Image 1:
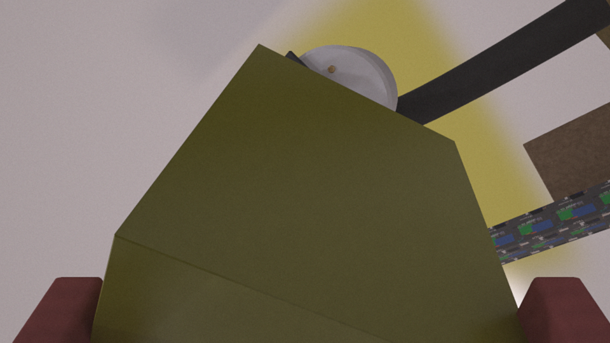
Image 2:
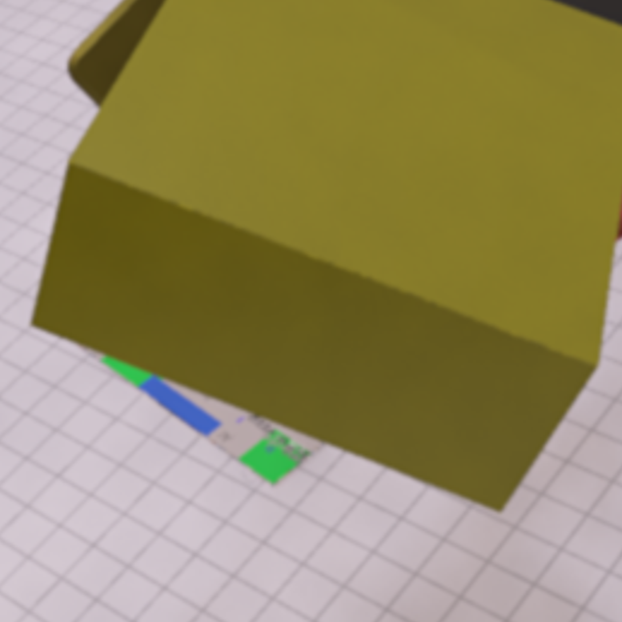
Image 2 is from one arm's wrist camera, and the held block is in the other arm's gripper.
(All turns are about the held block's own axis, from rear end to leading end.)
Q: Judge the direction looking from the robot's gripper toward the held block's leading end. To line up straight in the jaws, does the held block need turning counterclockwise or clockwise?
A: counterclockwise
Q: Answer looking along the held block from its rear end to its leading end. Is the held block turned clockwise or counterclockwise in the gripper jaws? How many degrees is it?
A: clockwise, 26°
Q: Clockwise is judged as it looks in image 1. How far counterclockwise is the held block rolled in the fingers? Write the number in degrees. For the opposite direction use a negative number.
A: -26
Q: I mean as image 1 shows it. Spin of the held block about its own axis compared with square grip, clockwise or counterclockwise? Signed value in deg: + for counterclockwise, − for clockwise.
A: -26
